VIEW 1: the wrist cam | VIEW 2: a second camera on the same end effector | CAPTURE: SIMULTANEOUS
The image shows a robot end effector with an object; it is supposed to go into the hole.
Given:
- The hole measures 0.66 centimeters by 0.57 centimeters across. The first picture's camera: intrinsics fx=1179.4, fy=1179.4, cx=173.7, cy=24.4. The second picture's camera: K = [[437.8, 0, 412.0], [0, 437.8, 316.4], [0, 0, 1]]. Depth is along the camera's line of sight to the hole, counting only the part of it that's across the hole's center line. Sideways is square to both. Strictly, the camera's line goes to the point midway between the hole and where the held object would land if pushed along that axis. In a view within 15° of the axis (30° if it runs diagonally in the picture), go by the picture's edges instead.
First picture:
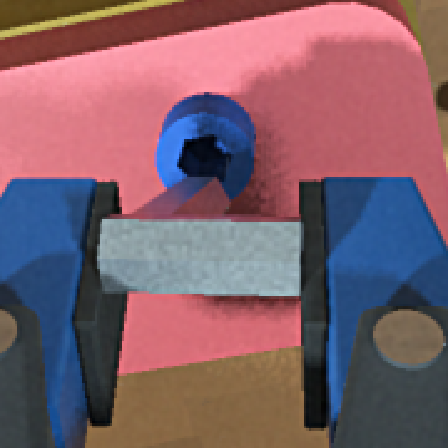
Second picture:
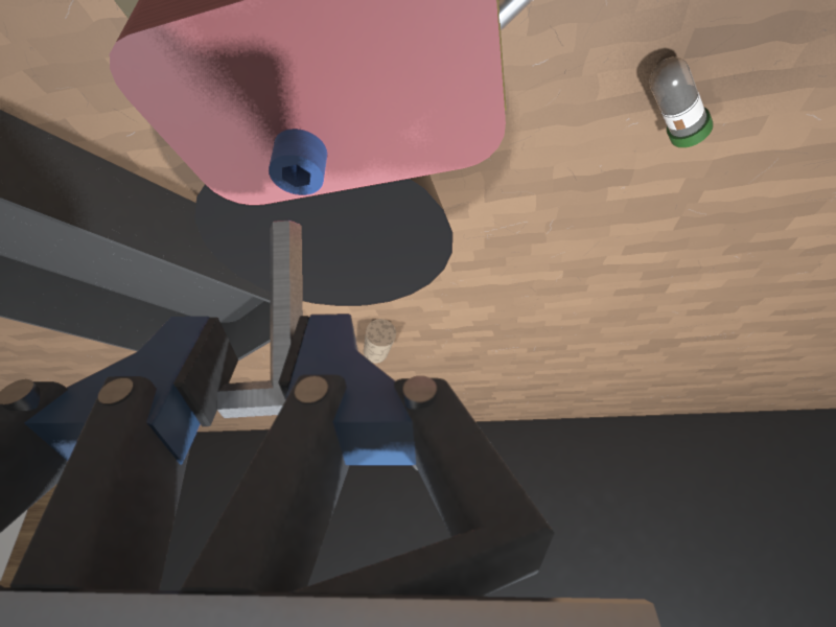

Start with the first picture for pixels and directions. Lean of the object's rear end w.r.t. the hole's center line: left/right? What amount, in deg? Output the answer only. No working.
left, 6°

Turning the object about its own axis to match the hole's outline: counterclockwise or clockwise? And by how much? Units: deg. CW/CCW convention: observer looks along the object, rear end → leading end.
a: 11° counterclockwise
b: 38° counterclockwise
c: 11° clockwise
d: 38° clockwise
a

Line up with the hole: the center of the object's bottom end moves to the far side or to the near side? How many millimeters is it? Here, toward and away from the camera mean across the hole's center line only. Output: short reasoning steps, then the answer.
The first picture: leading end at (201,202), hole at (204,160)
The second picture: leading end at (285,225), hole at (296,176)
Let g be the gap along the axis, d the offset away from the first picture's camera, and s the offset to the right in the first picture
s ≈ 0.4 mm
In the first picture it looks 4.3 mm out along the axis: 0.37 g + 0.93 d = 4.3
In the second picture it looks 9.5 mm out along the axis: 0.73 g - 0.67 d + 0.16 s = 9.5
Solving: g = 12.6 mm, d = -0.4 mm
Answer: far side, 0.4 mm

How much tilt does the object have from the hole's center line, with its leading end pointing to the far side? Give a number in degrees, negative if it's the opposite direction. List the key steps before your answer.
Leading end at (201,202)
30 mm back along its center line: (153,246)
If it were straight, that would be at (177,356)
The difference has a component of 95.4 px to the near side
At about 11.56 px/mm, that's 95.4 / 11.56 = 8.3 mm
Its rear end leans asin(8.3 / 30) = 16° that way, so its leading end points to the far side
Answer: 16
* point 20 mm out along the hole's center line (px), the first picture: (192,236)
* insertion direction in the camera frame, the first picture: [0.09, -0.26, 0.96]
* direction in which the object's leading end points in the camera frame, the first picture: [0.15, 0.03, 0.99]
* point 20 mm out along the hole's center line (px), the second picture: (282,255)
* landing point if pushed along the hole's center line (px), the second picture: (294,177)
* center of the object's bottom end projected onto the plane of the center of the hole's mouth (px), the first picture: (208,158)
